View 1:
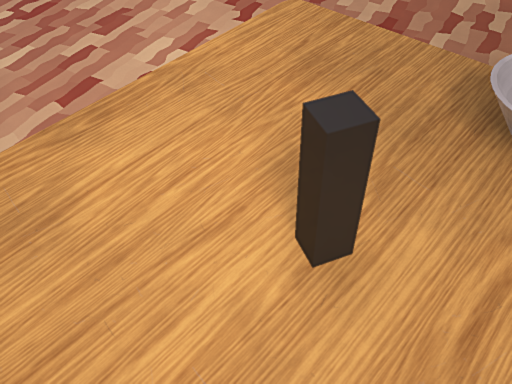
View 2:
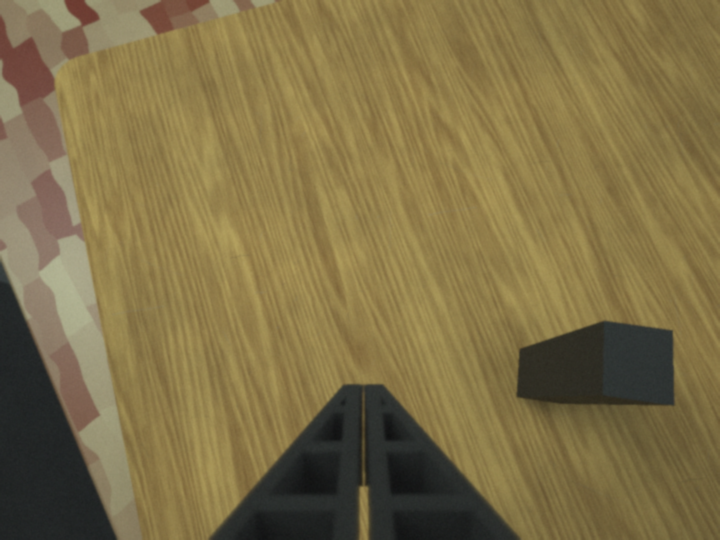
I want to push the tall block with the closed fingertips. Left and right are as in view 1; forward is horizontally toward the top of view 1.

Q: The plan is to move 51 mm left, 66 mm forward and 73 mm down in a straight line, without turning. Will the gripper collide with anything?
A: Yes
